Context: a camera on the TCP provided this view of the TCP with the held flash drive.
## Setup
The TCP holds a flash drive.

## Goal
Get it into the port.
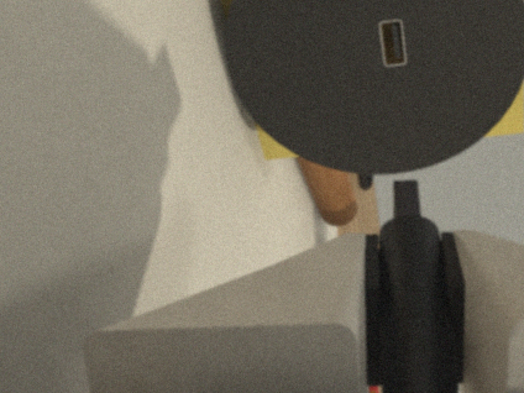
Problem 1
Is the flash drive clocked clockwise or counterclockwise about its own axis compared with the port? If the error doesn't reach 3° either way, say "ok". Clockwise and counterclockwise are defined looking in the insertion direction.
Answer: Clockwise
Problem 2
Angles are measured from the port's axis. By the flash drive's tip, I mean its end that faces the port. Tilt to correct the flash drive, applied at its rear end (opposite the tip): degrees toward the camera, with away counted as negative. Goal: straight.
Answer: -2°
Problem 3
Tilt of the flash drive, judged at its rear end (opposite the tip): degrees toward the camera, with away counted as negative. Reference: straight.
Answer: 2°
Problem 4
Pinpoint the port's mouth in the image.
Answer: [392, 43]
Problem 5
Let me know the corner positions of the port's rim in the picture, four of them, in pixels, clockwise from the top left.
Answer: [380, 22], [400, 20], [405, 63], [385, 65]
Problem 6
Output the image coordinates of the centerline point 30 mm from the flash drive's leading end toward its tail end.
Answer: [415, 340]
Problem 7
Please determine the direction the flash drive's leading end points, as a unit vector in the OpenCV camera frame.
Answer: [-0.03, -0.52, 0.85]
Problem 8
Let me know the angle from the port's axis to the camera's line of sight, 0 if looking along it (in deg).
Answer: 29°
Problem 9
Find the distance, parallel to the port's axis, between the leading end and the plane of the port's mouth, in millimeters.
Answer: 61.5 mm
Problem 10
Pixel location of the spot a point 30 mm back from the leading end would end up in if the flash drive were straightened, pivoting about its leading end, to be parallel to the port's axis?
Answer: [415, 345]
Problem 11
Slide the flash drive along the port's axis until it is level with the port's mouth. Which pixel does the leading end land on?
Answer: [393, 44]
